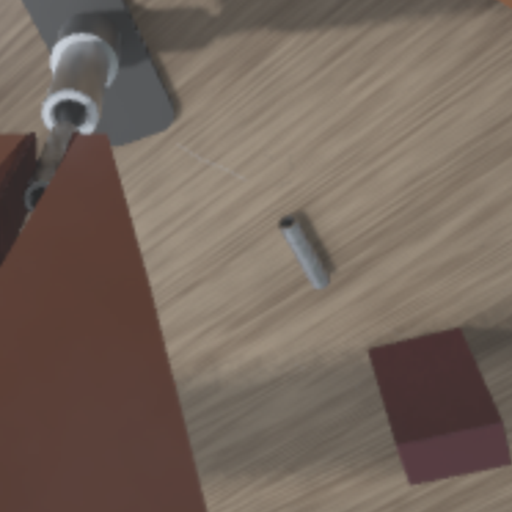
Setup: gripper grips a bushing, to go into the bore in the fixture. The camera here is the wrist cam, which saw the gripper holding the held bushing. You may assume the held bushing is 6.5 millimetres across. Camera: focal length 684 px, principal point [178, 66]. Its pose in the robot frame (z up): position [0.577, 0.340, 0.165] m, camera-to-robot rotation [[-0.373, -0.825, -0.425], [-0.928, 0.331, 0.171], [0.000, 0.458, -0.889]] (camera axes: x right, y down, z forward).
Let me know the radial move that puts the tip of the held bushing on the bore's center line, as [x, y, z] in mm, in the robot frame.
[0.0, 0.1, 0.0]
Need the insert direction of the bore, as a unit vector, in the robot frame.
[0.00, 0.00, -1.00]
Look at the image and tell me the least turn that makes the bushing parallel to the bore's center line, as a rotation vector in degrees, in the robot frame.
[-5, -10, 0]
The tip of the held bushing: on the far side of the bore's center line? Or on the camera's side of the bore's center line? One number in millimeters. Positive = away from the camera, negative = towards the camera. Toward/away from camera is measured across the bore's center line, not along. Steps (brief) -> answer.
Tip at [65, 136], bore at [70, 116]
Gap along the axis ≈ 8.0 mm
Pushed straight in, it lands at [70, 115]
Its miss has a component of 0.2 px towards the camera
Scale that way ≈ 3.98 px/mm
Offset = 0.2 / 3.98 = 0.1 mm
Answer: -0.1
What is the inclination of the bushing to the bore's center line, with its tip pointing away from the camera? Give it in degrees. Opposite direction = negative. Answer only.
11
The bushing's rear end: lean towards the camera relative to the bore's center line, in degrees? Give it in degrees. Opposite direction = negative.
11
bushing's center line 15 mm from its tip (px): [53, 167]
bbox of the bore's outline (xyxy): [53, 101, 87, 130]
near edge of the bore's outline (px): [74, 101]
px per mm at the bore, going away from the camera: 4.0
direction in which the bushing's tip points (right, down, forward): [-0.02, -0.28, 0.96]
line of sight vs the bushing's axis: 23°
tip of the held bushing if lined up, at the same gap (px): [64, 136]
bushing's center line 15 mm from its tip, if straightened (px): [53, 181]
